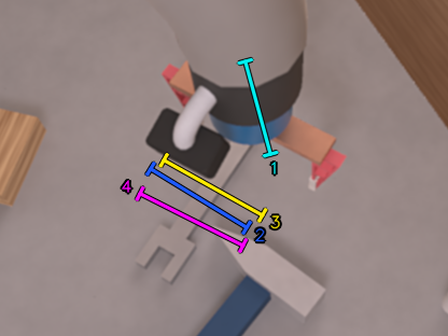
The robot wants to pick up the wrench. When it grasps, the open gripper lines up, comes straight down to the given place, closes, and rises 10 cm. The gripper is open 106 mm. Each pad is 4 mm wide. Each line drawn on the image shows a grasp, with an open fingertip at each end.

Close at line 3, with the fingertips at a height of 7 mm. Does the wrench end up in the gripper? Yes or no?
Yes
